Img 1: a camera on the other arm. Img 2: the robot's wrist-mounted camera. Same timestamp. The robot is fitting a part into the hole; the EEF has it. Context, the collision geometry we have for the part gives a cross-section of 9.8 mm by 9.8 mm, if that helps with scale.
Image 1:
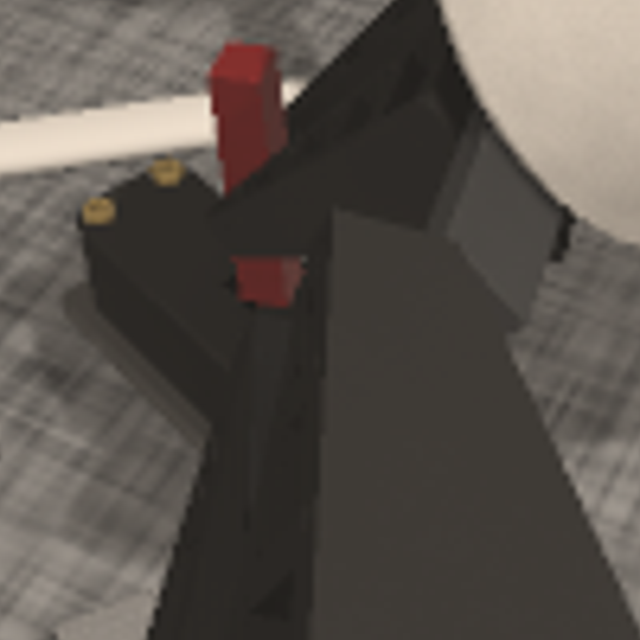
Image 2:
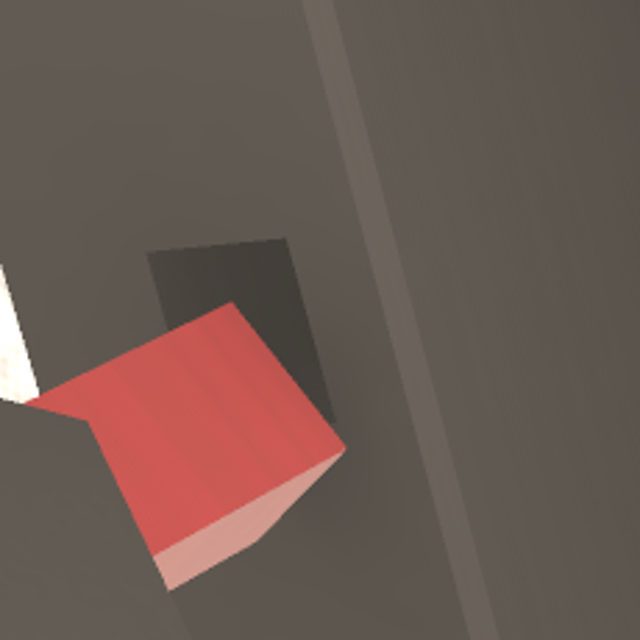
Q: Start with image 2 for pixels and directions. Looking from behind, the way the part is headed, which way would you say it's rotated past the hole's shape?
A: Counterclockwise.
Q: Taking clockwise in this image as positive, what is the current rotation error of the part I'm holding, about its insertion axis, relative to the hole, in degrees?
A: -33°
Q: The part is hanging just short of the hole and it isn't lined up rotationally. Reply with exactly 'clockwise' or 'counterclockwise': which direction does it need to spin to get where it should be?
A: clockwise
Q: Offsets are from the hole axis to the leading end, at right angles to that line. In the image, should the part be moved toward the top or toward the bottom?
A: Top
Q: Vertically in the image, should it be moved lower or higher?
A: Higher
